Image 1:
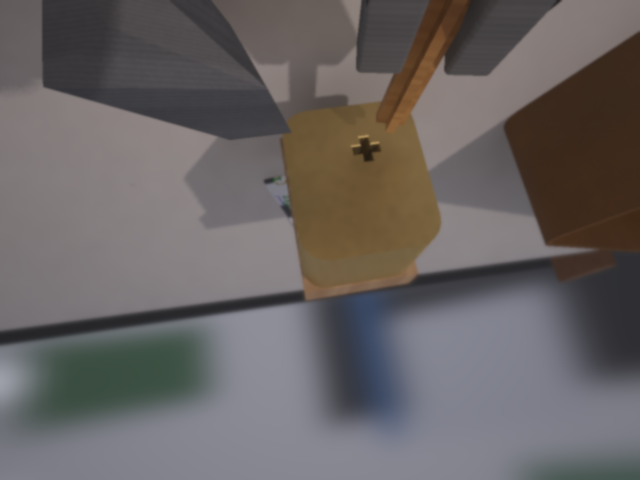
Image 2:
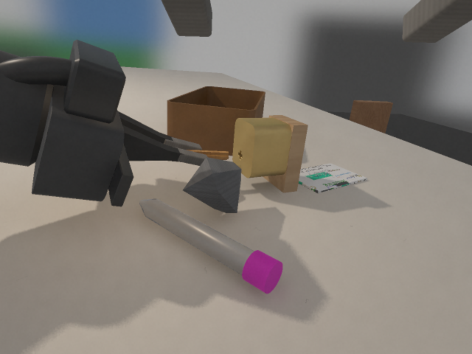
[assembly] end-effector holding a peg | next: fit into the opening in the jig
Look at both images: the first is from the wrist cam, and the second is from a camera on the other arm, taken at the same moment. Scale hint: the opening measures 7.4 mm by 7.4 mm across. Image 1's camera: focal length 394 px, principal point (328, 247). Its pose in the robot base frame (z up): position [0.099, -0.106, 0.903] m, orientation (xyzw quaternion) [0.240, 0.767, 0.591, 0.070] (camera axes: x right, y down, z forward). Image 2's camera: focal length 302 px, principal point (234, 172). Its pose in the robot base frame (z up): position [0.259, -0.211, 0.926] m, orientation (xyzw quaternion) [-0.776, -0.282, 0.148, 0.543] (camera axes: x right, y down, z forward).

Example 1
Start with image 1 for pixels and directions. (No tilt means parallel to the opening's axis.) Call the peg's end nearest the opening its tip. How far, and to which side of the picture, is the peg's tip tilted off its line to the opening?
6° to the left

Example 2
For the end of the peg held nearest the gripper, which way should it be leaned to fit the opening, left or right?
left

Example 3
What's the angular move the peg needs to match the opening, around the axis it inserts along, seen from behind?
12 degrees counterclockwise

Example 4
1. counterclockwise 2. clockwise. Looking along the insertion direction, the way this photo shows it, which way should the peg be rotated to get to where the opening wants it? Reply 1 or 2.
1

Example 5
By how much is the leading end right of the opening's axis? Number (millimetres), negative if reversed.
3.9

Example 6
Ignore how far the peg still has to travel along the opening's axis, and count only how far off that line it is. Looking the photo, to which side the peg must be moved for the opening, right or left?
Left

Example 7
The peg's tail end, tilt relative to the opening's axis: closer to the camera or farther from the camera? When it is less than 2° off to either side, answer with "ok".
ok

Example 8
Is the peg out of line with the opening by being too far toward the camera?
No

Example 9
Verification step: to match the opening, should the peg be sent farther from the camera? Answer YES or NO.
NO

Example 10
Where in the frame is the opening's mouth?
(366, 148)

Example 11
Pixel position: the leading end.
(389, 119)

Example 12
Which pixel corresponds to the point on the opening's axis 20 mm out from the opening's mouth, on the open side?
(377, 99)

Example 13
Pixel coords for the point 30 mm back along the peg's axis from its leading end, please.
(437, 24)

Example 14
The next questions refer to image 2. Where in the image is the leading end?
(227, 155)

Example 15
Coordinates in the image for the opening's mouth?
(240, 155)

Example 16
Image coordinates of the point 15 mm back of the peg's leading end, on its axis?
(210, 155)

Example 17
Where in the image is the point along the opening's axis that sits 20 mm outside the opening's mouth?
(217, 156)

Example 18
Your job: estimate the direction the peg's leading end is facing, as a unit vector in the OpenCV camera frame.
[0.94, 0.02, 0.35]

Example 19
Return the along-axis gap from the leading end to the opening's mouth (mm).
9.1 mm

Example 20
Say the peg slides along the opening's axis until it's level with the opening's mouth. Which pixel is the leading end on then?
(237, 155)

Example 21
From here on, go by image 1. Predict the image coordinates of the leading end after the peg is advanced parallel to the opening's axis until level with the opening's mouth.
(383, 140)

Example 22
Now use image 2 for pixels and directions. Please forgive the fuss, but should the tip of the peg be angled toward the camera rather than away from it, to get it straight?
No

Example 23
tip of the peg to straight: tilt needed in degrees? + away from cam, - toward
+3°
